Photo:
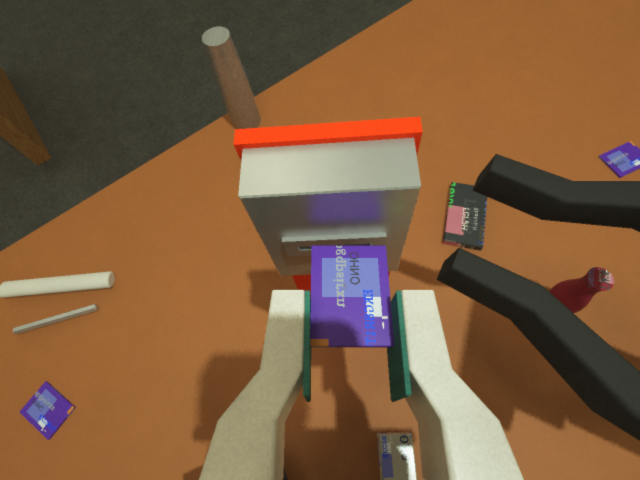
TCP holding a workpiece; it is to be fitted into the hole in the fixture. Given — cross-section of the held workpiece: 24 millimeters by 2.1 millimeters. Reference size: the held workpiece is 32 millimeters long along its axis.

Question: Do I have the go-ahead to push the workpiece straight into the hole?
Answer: Not yet. Twist the workpiece 5 degrees counterclockwise, as seen from its tail end. Shift the workpiece 5 mm left and 6 mm farther from the camera. Then guide it straight in.
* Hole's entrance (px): (334, 247)
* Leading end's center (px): (348, 246)
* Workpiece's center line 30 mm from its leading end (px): (351, 339)
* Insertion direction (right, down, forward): [-0.01, -0.90, 0.43]
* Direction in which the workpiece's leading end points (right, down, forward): [0.00, -0.90, 0.45]
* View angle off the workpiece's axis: 65 degrees
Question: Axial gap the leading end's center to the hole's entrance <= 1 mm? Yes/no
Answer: No
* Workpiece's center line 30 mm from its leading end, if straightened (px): (353, 340)
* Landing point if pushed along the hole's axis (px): (348, 238)
